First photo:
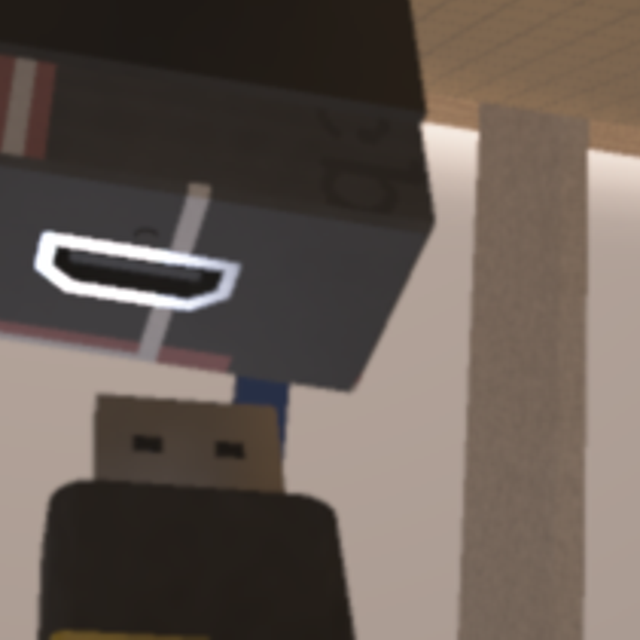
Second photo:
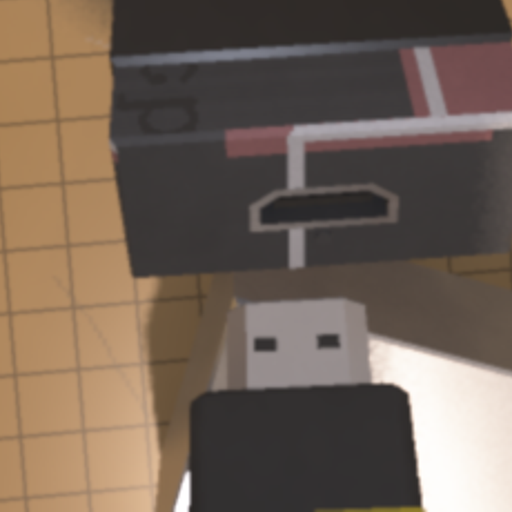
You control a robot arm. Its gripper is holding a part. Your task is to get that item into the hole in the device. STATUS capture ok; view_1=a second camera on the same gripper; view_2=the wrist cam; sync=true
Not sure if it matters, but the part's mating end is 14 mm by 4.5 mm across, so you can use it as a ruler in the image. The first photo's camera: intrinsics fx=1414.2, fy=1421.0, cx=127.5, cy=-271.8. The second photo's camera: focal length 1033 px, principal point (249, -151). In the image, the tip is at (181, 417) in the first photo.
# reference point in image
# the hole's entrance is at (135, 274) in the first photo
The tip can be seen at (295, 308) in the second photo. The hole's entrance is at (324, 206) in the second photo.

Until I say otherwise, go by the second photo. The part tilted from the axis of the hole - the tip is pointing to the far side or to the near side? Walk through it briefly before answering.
If it were straight, the part would be seen about 59° from end-on
It's seen about 67° from end-on
Its tail end leans 67 - 59 = 8° to the far side, so its tip points to the near side
So: Near side
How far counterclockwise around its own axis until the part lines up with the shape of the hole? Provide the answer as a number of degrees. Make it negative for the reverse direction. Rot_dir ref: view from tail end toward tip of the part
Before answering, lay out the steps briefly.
Across its tip, its midline runs from (227, 311) to (364, 304)
Matched to the hole, that would run from (227, 310) to (364, 306)
So it's rolled about 3° counterclockwise
So: -3
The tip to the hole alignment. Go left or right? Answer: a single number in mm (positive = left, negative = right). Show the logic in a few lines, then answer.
Tip at (295, 308), hole at (324, 206)
Gap along the axis ≈ 11.8 mm
Pushed straight in, it lands at (285, 209)
Its miss has a component of 38.3 px left
Scale that way ≈ 8.97 px/mm
Offset = 38.3 / 8.97 = 4.3 mm
So: -4.3
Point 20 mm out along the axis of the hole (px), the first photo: (121, 516)
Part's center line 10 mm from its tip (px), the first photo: (188, 540)
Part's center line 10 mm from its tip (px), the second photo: (301, 414)
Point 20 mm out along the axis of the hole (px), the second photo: (348, 385)
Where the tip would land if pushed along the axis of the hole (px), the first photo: (184, 282)
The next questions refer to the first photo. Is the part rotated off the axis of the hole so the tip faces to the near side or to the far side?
Far side
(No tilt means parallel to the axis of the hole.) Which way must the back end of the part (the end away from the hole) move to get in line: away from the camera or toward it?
Away from the camera
